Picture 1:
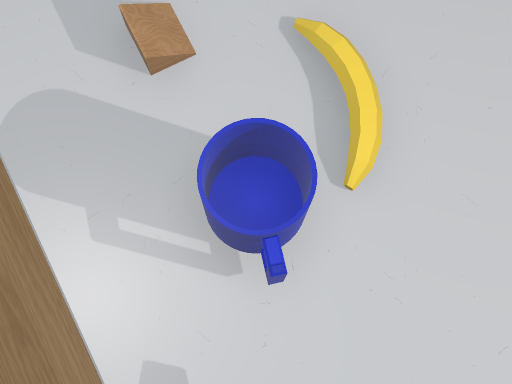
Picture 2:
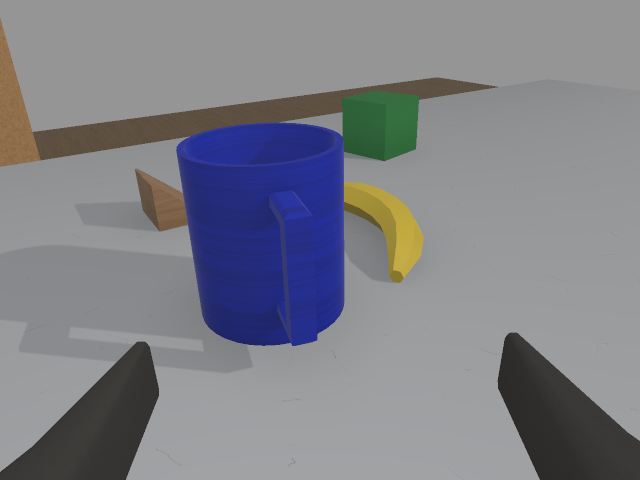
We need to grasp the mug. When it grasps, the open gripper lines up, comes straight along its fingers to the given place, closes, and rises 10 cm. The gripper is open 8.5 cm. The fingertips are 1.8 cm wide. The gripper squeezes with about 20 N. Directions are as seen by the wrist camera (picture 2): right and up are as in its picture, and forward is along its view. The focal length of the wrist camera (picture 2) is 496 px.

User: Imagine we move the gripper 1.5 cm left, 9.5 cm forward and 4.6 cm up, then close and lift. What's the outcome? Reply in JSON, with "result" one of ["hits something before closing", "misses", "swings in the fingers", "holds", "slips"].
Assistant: {"result": "holds"}

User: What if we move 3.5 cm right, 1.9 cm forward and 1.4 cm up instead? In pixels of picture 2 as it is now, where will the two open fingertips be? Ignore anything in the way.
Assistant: (300, 301) and (601, 294)

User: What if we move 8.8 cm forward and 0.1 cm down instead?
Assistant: (223, 317) and (425, 312)

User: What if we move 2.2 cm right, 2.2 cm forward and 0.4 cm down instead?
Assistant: (256, 362) and (551, 355)

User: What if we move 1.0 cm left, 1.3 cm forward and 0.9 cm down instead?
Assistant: (135, 388) and (447, 381)

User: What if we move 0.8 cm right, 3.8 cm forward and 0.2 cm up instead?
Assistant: (219, 330) and (483, 324)

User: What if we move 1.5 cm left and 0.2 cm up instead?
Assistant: (93, 360) and (439, 352)

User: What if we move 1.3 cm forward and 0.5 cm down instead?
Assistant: (170, 372) and (483, 365)

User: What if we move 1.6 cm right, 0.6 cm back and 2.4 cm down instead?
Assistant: (212, 478) and (578, 470)
